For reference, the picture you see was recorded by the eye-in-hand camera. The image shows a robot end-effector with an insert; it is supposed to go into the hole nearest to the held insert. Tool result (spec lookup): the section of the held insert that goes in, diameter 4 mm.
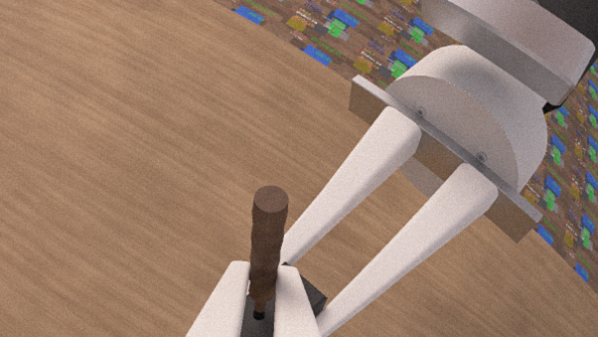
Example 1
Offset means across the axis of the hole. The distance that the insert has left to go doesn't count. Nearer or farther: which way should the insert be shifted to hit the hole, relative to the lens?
Nearer
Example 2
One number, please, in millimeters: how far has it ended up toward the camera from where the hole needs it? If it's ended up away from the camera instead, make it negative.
-2.2 mm
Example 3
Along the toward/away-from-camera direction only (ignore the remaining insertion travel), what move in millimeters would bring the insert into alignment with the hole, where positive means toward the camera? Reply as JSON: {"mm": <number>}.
{"mm": 2.2}
